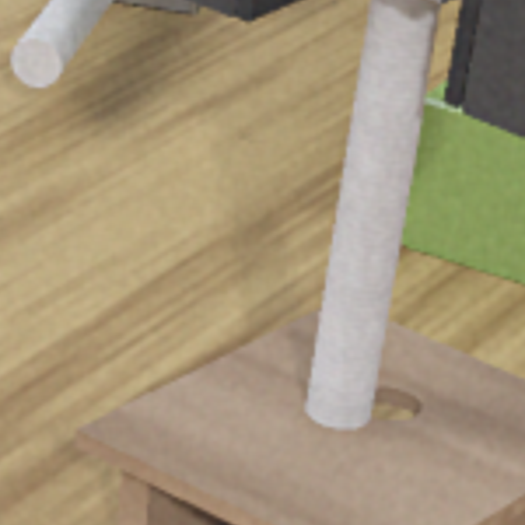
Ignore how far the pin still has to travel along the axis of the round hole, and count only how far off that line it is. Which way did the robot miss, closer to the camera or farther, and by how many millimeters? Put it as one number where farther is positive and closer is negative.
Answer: -2.9 mm
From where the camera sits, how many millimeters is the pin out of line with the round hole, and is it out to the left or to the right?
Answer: 3.9 mm, to the left
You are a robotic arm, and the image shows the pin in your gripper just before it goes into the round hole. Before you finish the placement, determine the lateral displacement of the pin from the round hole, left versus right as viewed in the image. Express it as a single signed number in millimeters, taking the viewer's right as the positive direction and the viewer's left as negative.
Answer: -3.9 mm
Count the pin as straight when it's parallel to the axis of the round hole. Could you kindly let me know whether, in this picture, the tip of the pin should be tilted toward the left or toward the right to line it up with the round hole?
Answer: The tip should be tilted toward the right.
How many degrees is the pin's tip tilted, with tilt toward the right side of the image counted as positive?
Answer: -3°
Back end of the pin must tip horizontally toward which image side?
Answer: Left
